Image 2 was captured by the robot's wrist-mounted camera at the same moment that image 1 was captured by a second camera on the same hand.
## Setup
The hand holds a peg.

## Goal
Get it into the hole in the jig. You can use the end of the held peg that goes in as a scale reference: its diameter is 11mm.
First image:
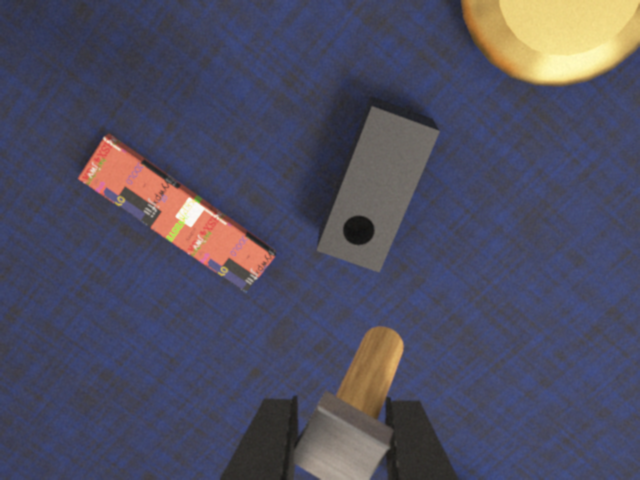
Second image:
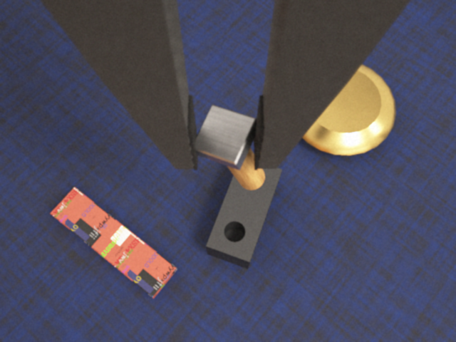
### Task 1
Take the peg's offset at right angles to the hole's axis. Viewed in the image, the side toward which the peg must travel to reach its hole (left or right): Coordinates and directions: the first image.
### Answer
Left
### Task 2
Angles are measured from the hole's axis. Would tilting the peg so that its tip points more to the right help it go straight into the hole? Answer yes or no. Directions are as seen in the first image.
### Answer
no
